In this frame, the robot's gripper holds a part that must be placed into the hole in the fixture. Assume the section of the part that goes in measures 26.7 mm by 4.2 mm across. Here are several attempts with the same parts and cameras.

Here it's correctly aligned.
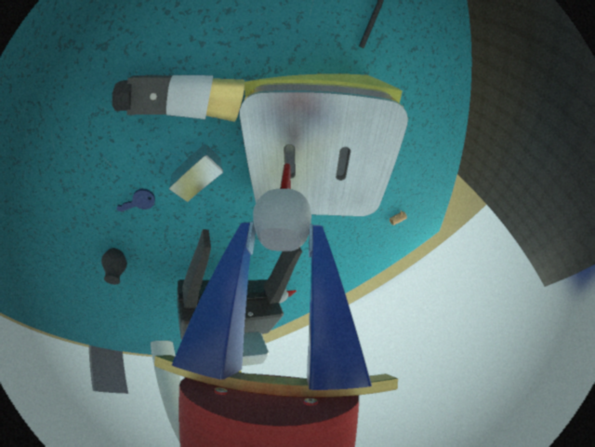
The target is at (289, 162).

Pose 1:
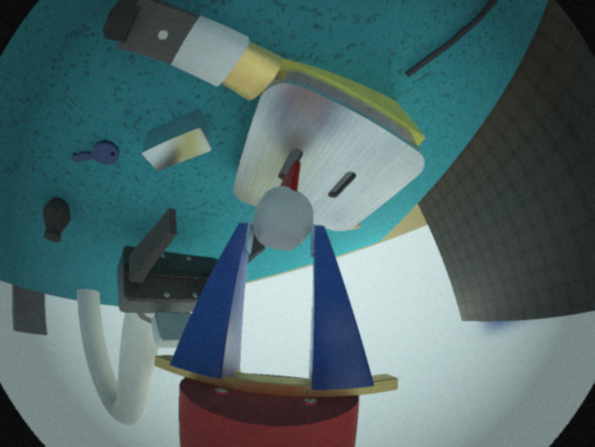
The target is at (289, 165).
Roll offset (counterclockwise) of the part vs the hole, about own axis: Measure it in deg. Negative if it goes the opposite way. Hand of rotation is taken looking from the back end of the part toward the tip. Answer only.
-1.9
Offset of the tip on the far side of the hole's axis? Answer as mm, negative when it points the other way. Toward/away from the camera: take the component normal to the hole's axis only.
2.7
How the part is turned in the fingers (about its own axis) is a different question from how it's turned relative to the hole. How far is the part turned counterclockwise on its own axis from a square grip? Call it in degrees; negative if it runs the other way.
-25.3
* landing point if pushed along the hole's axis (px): (291, 168)
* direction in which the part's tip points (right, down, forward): [0.10, -0.84, 0.53]
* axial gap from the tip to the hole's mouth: 4.4 mm

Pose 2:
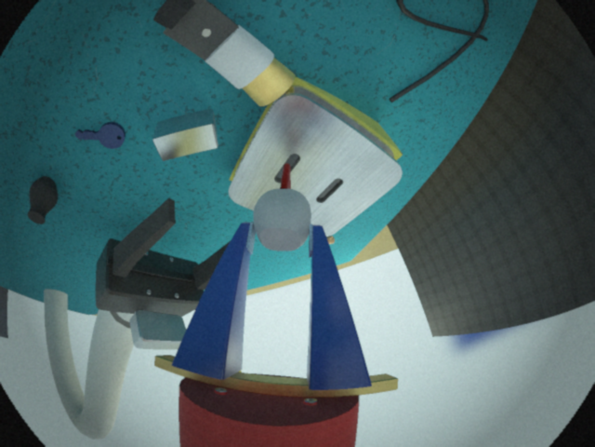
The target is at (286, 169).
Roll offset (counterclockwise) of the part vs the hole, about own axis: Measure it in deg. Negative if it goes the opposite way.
31.7
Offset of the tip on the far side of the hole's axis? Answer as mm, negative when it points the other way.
-4.3
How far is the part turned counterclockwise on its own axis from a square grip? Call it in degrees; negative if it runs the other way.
0.0
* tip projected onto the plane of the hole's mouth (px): (289, 164)
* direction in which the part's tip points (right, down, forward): [0.05, -0.77, 0.63]
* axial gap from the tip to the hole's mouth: 16.0 mm

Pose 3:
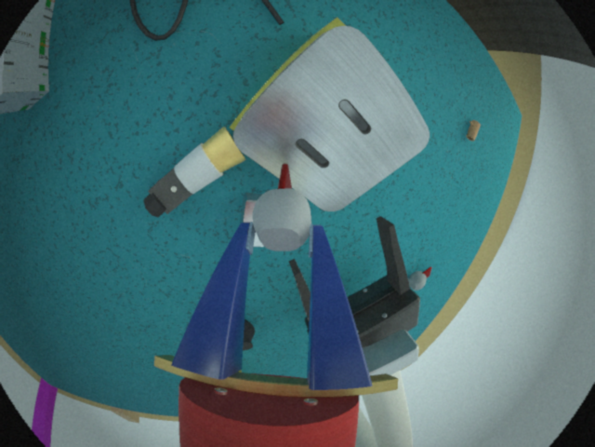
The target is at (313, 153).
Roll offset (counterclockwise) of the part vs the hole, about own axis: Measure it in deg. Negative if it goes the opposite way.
-40.5
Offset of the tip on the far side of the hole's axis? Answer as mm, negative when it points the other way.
8.4
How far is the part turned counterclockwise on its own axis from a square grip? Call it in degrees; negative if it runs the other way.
5.7
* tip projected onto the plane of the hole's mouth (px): (287, 166)
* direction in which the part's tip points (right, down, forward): [0.05, -0.77, 0.63]
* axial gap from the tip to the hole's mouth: 15.3 mm

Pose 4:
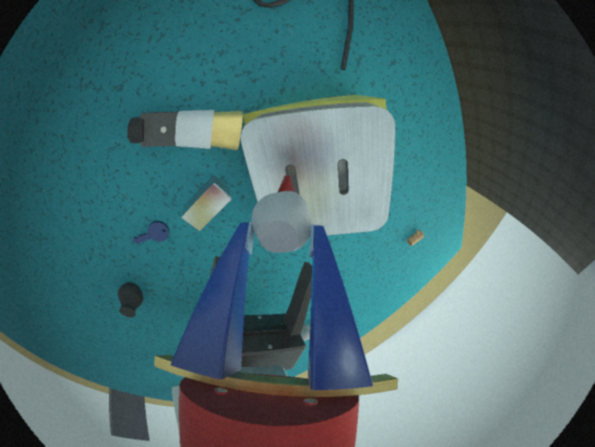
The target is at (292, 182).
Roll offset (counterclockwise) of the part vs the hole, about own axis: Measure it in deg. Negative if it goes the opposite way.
5.6
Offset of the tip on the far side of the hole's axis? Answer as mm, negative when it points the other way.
-2.5
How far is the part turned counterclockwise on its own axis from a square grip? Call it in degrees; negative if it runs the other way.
14.5
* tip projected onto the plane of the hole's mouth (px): (293, 179)
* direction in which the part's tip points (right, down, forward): [0.12, -0.58, 0.80]
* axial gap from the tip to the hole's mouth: 17.8 mm

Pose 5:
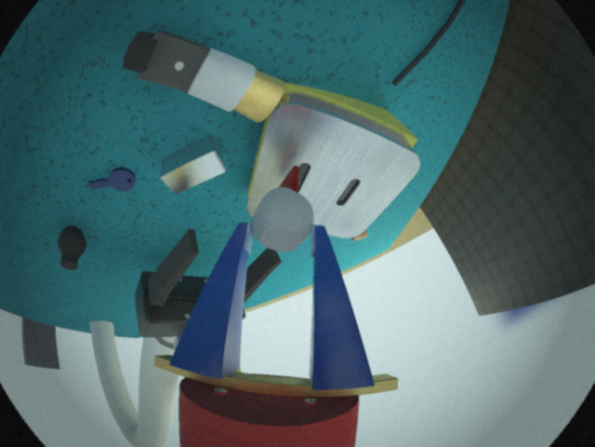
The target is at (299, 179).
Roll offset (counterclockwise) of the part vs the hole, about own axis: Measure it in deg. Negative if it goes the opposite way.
-11.9
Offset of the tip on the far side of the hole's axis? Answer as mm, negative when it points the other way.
-6.5
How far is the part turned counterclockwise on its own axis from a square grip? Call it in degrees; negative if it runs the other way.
-30.5
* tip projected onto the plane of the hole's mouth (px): (288, 171)
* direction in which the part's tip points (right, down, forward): [0.05, -0.77, 0.63]
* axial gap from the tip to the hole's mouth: 7.6 mm
